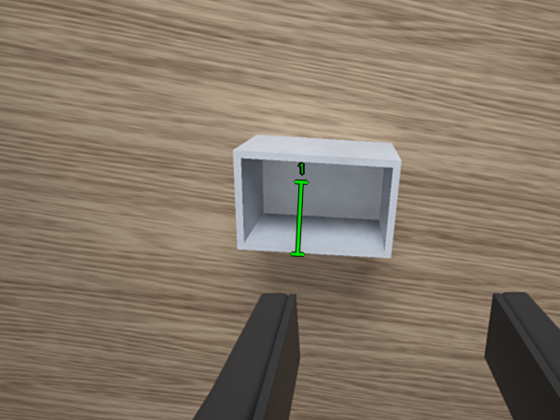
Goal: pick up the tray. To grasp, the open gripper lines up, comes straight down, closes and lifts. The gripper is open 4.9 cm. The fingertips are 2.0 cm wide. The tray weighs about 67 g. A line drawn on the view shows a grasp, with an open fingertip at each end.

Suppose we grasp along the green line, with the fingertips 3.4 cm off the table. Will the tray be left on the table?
No
